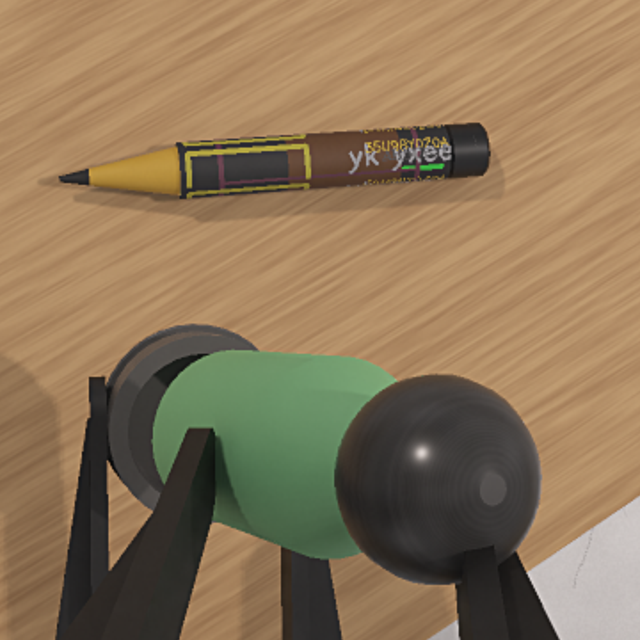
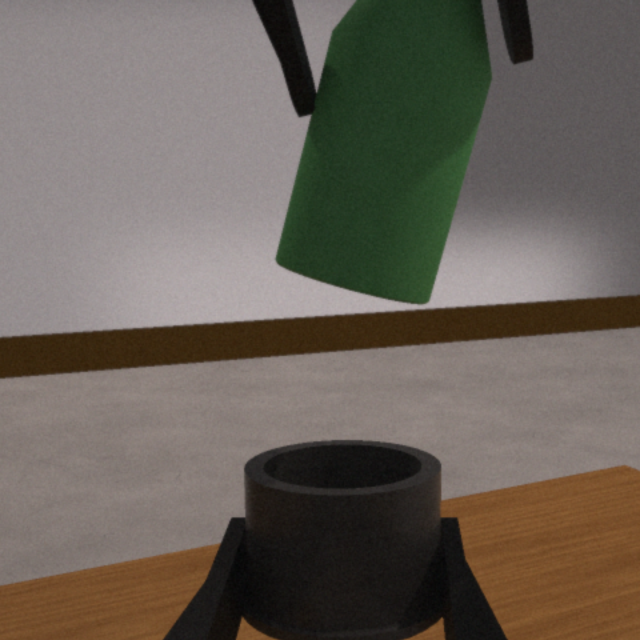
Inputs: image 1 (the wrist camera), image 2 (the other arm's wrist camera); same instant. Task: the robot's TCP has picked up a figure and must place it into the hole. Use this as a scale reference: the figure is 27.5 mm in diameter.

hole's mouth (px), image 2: (343, 464)
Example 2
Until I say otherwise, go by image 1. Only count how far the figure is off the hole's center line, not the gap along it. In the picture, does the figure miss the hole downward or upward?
It misses upward in the picture.
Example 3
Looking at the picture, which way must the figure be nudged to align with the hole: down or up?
Down
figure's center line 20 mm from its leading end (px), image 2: (382, 167)
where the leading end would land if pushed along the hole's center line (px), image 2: (353, 461)
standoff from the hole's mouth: 32 mm
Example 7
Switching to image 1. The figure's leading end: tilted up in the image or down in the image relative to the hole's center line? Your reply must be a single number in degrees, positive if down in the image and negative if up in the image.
+1
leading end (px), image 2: (352, 282)
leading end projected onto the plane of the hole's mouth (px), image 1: (213, 416)
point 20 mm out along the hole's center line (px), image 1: (215, 441)
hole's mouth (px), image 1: (204, 429)
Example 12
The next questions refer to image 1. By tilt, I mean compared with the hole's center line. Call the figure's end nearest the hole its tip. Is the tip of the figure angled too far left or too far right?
Too far left
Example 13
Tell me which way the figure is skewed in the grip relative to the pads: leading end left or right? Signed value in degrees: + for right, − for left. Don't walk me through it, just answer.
-28
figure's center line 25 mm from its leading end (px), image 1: (296, 448)
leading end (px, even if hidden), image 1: (232, 434)
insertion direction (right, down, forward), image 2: [0.00, 0.98, 0.20]
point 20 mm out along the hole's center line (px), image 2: (342, 353)
